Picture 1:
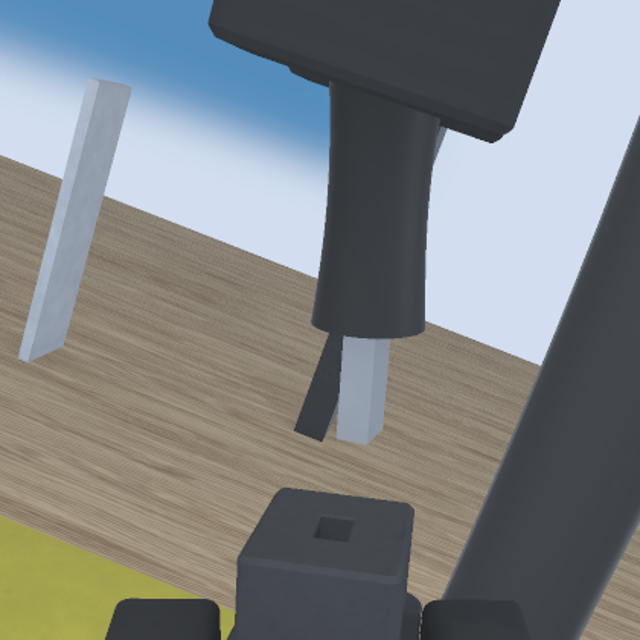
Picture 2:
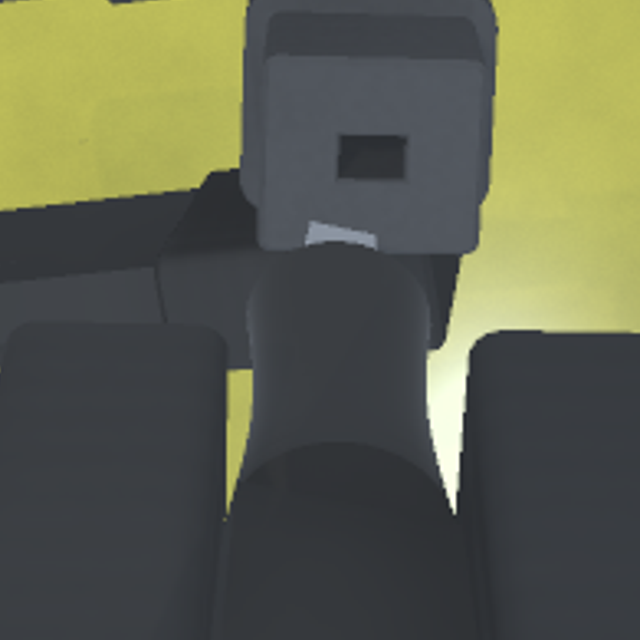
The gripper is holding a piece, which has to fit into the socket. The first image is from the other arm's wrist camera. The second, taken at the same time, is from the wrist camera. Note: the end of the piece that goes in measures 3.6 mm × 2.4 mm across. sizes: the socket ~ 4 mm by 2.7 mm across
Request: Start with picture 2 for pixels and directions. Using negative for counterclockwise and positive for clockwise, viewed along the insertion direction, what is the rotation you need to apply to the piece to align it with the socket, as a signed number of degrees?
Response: -11.3°

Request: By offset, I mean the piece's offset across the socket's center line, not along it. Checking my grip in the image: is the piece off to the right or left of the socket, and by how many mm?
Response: Left, 2.1 mm

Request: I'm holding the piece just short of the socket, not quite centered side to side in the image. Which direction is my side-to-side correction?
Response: Rightward.

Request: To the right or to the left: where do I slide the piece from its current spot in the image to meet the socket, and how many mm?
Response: To the right, 2.1 mm

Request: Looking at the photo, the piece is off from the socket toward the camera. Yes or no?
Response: No
